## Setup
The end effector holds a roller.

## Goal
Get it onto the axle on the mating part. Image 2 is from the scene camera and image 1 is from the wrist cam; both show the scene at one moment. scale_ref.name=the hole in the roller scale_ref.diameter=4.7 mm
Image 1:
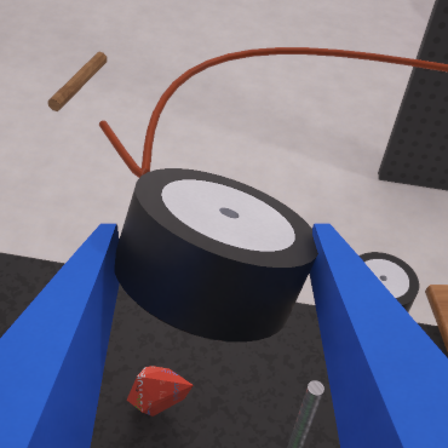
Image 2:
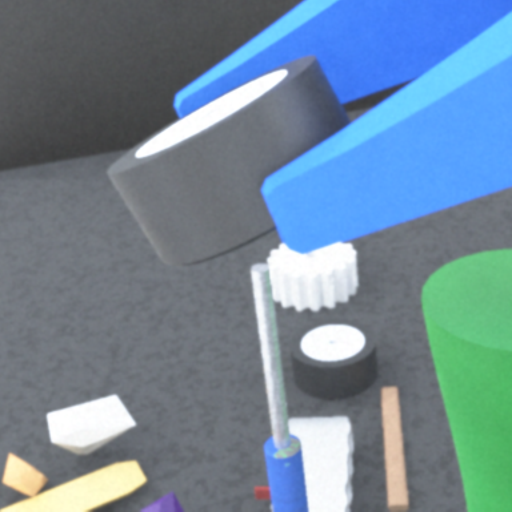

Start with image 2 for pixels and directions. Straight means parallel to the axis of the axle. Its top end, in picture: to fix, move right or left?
right
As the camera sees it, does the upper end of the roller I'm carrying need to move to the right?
Yes
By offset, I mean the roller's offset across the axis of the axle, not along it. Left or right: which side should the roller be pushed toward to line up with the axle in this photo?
left
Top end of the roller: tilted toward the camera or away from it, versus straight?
Away
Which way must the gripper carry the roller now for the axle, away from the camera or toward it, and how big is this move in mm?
Away from the camera, 33.1 mm.
